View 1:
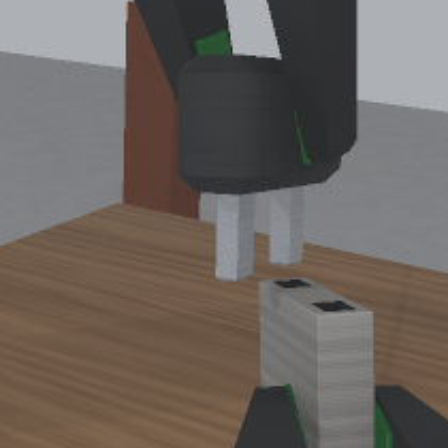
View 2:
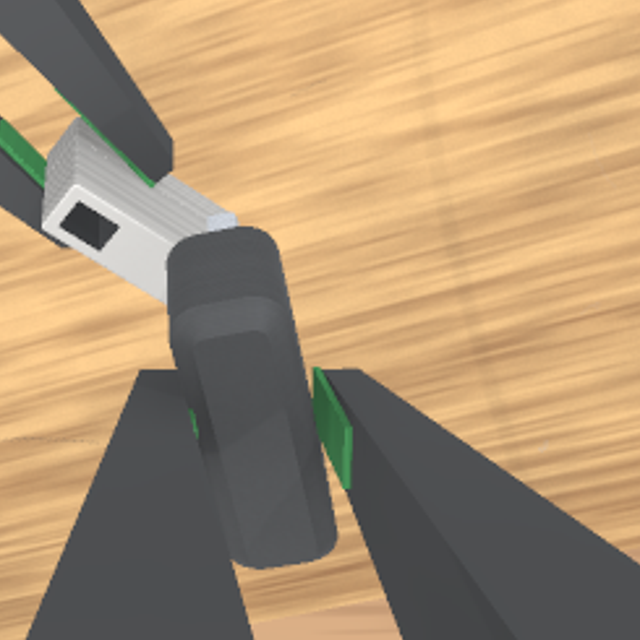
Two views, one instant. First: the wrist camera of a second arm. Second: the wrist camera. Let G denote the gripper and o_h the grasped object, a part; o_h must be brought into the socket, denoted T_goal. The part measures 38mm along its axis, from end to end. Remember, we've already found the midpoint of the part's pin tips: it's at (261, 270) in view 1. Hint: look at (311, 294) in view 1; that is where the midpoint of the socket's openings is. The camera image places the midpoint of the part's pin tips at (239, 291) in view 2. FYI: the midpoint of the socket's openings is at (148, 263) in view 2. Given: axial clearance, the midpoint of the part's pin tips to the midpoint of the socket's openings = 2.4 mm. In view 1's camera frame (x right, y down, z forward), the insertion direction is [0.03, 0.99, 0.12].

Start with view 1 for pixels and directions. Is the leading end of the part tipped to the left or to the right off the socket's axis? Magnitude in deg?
Left, 3°
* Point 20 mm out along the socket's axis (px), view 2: (153, 335)

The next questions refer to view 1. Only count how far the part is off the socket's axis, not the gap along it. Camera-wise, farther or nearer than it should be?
Farther

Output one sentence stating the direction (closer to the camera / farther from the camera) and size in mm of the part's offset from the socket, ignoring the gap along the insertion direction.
The part is 11.1 mm farther from the camera.
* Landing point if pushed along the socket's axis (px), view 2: (237, 283)

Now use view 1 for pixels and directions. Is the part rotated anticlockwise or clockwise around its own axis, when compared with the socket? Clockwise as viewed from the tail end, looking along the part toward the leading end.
Clockwise
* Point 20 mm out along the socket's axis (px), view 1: (309, 177)

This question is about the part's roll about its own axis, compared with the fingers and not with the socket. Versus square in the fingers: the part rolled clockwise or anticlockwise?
Anticlockwise

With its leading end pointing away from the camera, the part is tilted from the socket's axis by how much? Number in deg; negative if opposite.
-1
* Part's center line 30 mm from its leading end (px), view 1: (265, 103)
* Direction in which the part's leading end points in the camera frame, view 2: [0.05, -0.47, 0.88]
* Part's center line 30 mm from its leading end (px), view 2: (253, 417)
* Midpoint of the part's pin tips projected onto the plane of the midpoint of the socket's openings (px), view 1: (261, 283)

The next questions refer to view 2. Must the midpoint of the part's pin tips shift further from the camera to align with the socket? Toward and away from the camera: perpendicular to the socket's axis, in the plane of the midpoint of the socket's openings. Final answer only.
No

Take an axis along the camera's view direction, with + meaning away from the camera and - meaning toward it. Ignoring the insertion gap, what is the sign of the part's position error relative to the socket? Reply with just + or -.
+
